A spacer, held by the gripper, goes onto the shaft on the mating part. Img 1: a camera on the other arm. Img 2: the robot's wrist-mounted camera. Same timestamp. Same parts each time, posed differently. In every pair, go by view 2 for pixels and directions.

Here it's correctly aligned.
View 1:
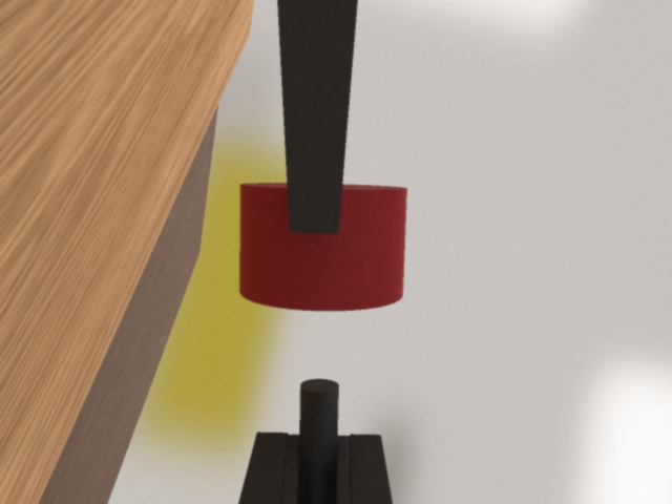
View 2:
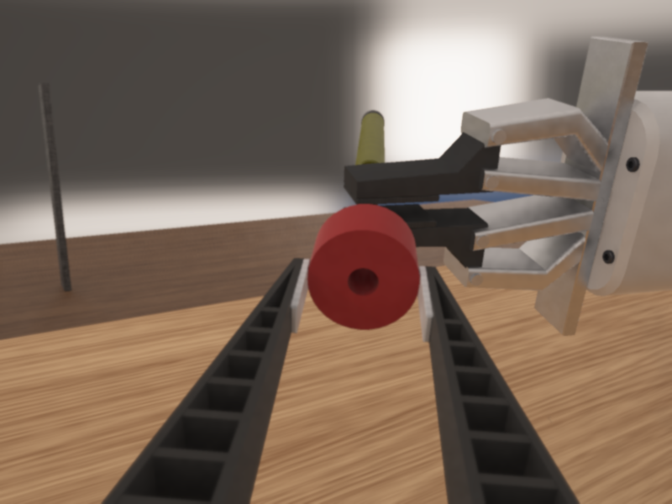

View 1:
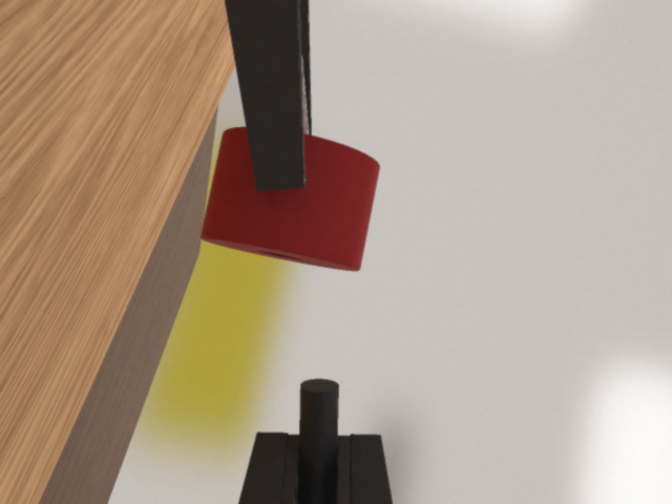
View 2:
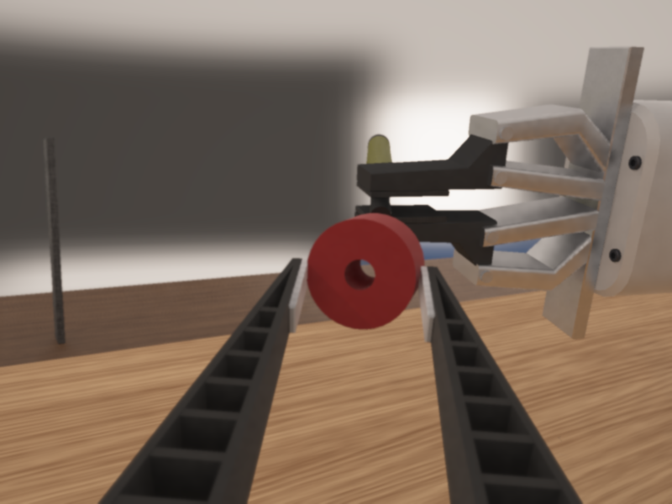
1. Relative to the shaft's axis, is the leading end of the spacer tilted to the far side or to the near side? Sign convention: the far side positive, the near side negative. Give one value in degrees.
11
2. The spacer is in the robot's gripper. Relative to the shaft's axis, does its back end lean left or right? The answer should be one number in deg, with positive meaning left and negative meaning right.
11
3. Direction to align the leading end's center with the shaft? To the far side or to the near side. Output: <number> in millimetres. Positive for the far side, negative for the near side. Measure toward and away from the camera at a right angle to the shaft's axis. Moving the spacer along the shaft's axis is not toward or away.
-7
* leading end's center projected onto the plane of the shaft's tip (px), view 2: (374, 239)

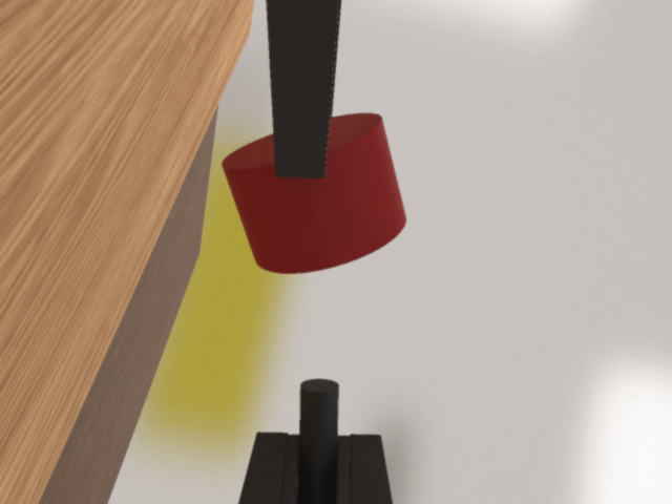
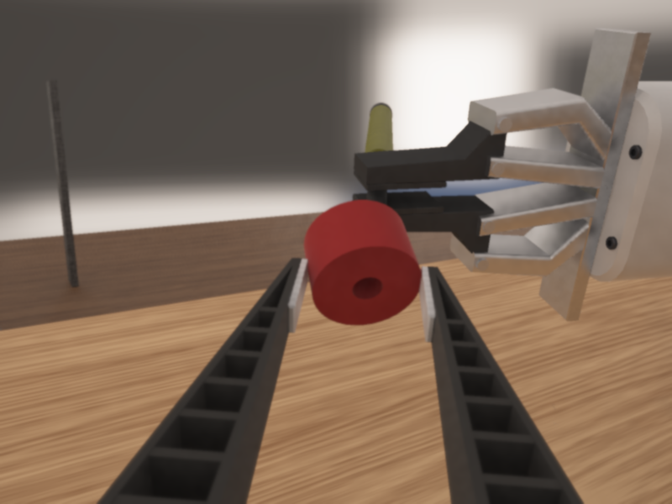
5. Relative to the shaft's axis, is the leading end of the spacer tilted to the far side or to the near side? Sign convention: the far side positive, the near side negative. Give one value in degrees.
-17
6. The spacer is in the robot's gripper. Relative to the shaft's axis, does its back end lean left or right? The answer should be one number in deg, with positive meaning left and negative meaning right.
-14
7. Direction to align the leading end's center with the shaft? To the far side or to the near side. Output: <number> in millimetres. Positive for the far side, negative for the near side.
1
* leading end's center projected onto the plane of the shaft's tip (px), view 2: (358, 208)

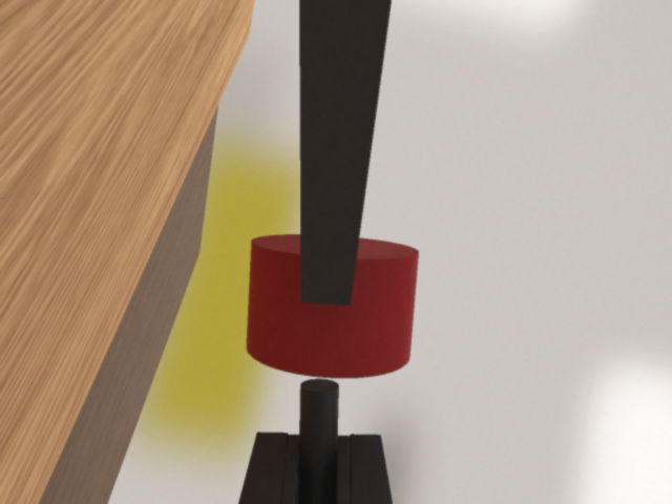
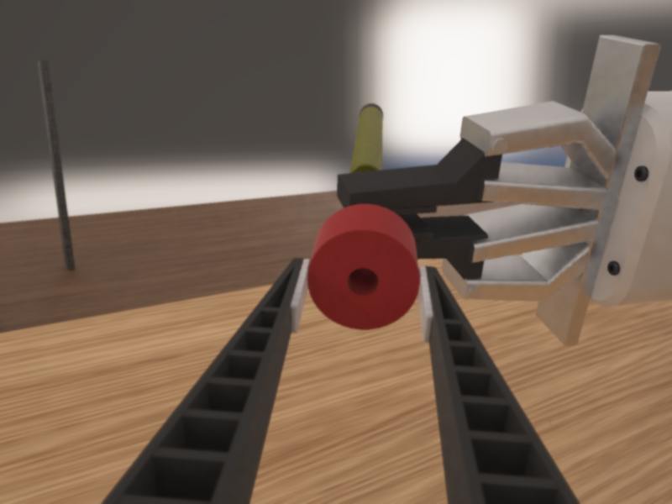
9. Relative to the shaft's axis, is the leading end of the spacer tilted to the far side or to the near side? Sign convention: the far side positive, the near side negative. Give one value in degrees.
2
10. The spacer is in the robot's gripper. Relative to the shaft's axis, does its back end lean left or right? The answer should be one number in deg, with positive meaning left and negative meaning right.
0
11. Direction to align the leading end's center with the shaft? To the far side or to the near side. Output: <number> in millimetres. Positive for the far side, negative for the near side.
1
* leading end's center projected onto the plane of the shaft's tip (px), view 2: (365, 240)

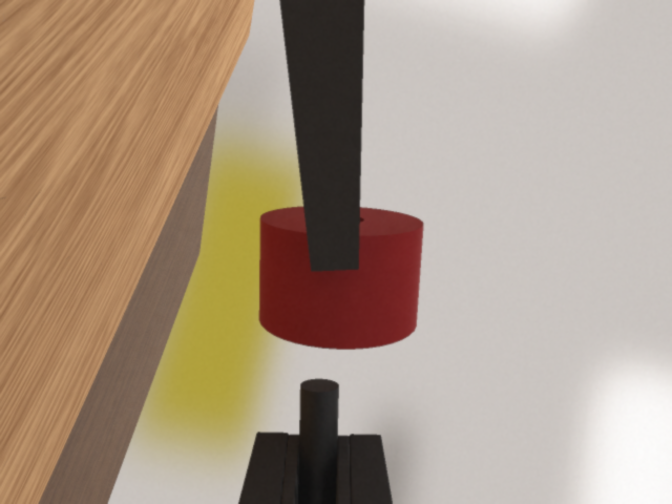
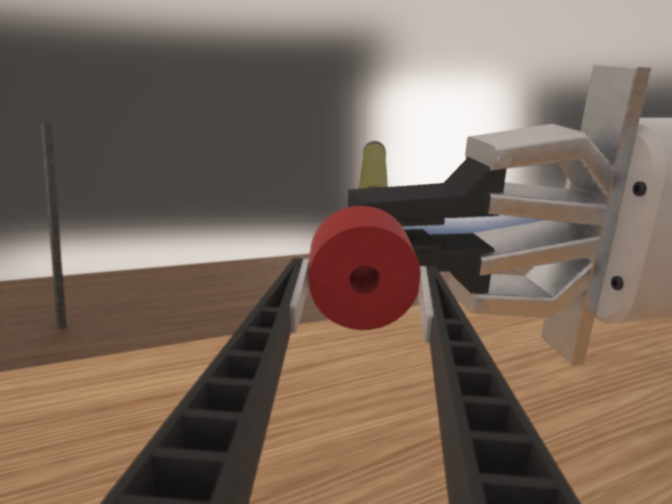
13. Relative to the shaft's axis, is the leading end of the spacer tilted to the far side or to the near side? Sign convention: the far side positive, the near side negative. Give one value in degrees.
1
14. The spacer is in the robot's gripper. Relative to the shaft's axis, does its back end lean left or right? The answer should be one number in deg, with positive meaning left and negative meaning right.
-6
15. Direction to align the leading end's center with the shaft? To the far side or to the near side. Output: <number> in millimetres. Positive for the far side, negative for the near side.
3
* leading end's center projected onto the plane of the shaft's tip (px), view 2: (361, 241)
